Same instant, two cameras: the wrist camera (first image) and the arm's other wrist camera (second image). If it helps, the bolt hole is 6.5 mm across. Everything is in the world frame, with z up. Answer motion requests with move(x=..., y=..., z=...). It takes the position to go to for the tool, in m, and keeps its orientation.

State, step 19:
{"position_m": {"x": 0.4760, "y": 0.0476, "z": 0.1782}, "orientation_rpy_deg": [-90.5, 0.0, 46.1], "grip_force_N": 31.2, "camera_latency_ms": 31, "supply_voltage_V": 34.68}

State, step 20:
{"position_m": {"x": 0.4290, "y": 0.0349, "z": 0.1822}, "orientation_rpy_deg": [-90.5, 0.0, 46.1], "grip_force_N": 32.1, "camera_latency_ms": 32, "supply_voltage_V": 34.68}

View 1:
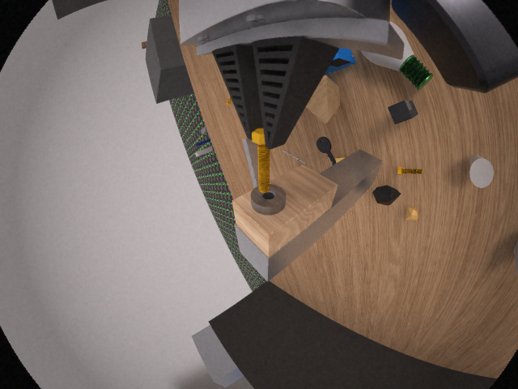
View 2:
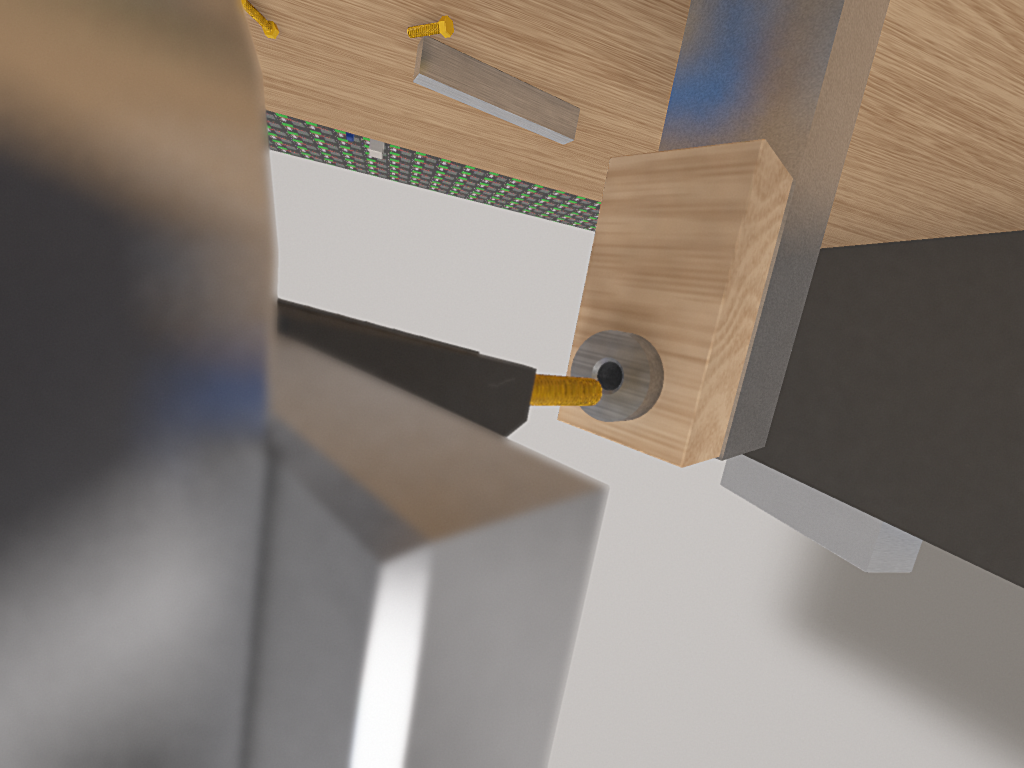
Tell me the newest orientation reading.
[-90.5, 0.0, 46.1]
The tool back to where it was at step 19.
move(x=0.4760, y=0.0476, z=0.1782)
